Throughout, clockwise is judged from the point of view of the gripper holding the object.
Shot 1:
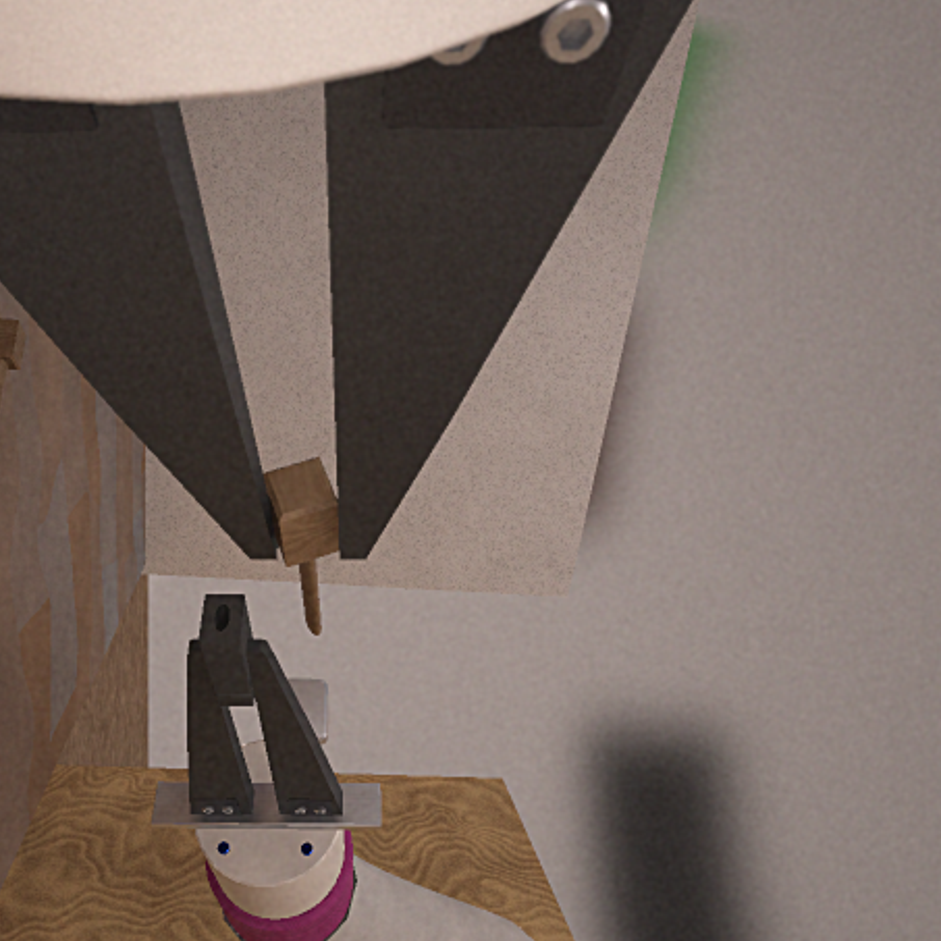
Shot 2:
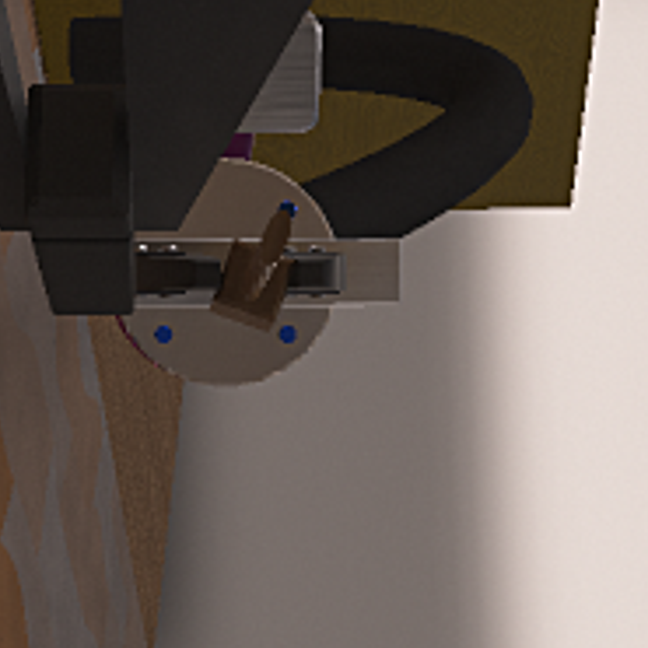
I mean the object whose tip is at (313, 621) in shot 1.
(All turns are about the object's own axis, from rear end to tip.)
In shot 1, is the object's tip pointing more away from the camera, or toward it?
Away

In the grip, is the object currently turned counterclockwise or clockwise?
Counterclockwise
